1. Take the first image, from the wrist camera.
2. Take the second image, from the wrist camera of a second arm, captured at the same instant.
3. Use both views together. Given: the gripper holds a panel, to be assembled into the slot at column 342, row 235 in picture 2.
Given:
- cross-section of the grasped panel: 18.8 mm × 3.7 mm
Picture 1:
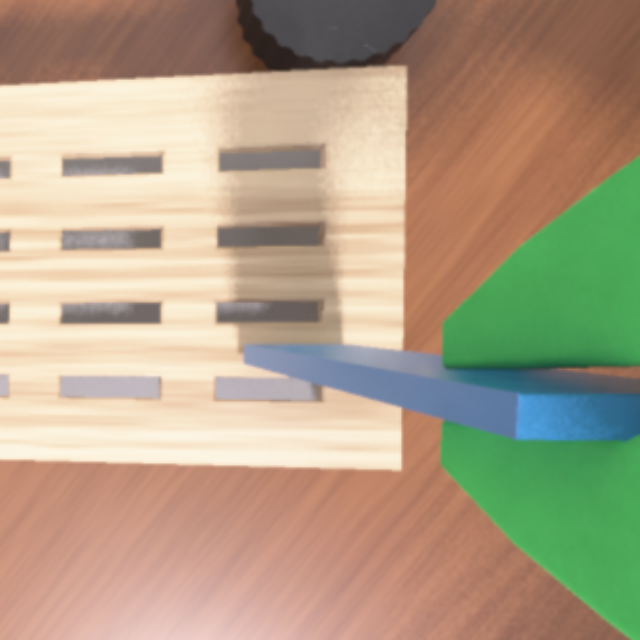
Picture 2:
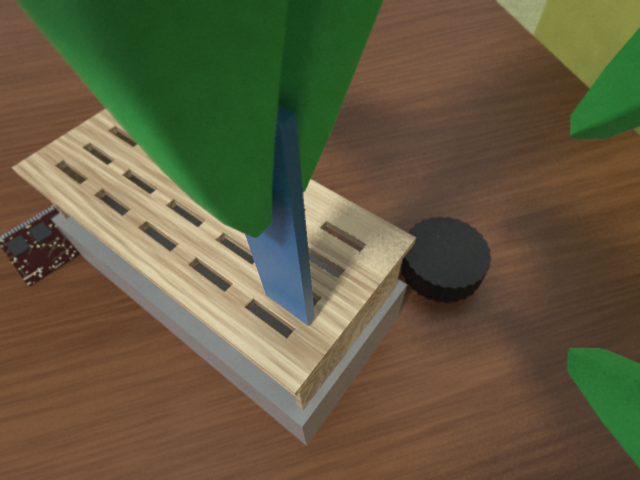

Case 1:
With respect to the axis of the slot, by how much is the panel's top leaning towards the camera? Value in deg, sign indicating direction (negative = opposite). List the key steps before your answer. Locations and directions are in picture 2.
If it were straight, the panel would be seen about 27° from end-on
It's seen about 21° from end-on
Its top leans 27 - 21 = 6° closer to the camera, so its tip points farther from the camera
So: 6
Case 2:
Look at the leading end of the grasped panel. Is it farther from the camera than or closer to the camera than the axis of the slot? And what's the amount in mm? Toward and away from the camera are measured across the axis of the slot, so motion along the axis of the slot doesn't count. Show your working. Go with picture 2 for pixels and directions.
Picture 2: tip at (290, 306), slot at (342, 235)
Picture 1: tip at (295, 354), slot at (271, 157)
Let g be the gap along the axis, d the offset away from picture 2's camera, and s the offset to the right in picture 2
s ≈ -20.8 mm
In picture 2 it looks -25.4 mm out along the axis: 0.58 g + 0.81 d + 0.08 s = -25.4
In picture 1 it looks 25.5 mm across the axis (right is positive): -0.97 d + 0.24 s = 25.5
Solving: g = 3.0 mm, d = -31.4 mm
So: closer, 31.4 mm
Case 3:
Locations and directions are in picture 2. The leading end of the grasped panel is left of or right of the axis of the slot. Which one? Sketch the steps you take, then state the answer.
Tip at (290, 306), slot at (342, 235)
Gap along the axis ≈ 3.0 mm
Pushed straight in, it lands at (290, 310)
Its miss has a component of 55.4 px left
Scale that way ≈ 2.67 px/mm
Offset = 55.4 / 2.67 = 20.7 mm
So: left
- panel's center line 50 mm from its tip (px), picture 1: (407, 374)
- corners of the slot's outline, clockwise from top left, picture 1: (218, 148), (326, 144), (325, 167), (218, 170)
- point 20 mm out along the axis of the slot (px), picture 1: (294, 127)
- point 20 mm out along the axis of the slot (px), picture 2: (344, 202)
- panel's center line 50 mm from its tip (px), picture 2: (273, 235)
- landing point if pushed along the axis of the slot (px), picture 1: (292, 354)
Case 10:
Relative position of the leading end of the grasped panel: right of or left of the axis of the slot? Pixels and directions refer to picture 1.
right
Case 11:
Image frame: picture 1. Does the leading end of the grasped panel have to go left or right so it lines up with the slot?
left
